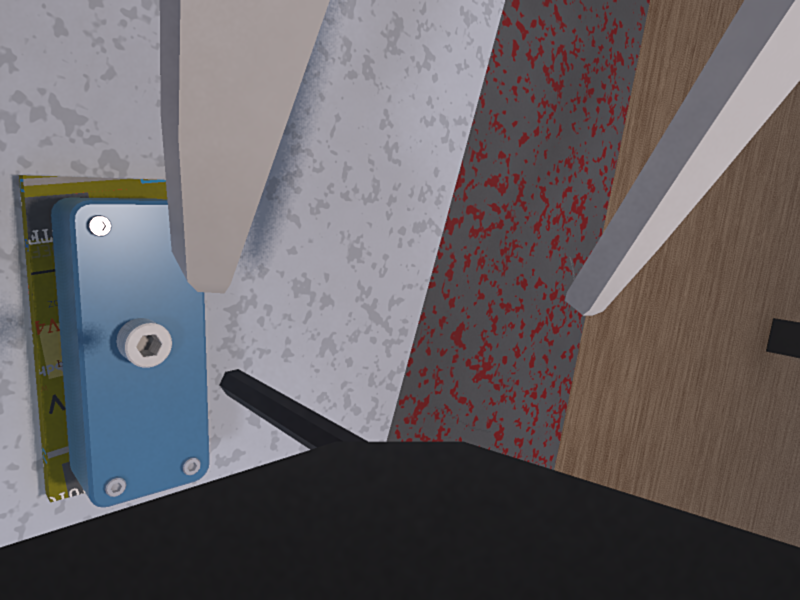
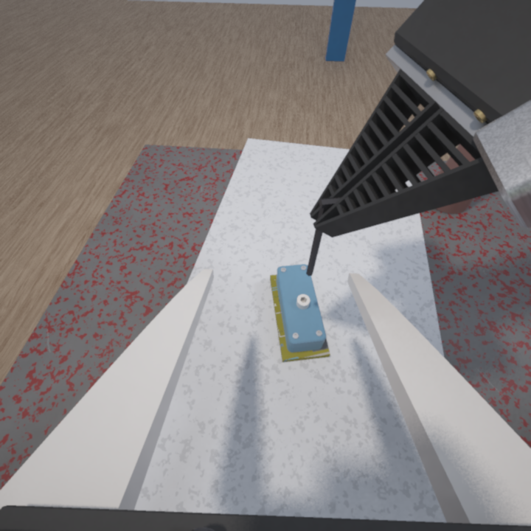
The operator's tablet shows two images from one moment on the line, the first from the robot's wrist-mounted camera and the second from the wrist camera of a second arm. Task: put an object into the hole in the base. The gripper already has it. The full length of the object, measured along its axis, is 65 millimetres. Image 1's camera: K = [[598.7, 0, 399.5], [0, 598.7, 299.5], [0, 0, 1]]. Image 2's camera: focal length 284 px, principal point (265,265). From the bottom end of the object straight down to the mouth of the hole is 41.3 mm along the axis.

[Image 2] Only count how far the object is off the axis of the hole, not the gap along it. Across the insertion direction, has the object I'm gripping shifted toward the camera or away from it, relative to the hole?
It has shifted toward the camera.
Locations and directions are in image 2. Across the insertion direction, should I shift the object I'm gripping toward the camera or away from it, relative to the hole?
I should shift it away from the camera.
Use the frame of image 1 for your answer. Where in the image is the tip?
(231,381)
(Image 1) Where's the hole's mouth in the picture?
(149,345)
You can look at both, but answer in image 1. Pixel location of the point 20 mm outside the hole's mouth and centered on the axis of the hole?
(181,366)
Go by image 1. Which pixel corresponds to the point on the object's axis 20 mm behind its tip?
(288,415)
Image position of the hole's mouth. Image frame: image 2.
(303,299)
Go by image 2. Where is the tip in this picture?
(309,273)
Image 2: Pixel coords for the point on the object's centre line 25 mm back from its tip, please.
(314,250)
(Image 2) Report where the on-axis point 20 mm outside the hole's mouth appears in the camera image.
(306,286)
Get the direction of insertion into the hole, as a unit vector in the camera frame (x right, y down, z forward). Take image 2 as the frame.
[0.00, 0.58, 0.81]
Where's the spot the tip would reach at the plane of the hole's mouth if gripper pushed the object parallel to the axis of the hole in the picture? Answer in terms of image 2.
(302,302)
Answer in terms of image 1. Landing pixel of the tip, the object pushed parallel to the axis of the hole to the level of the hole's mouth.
(154,334)
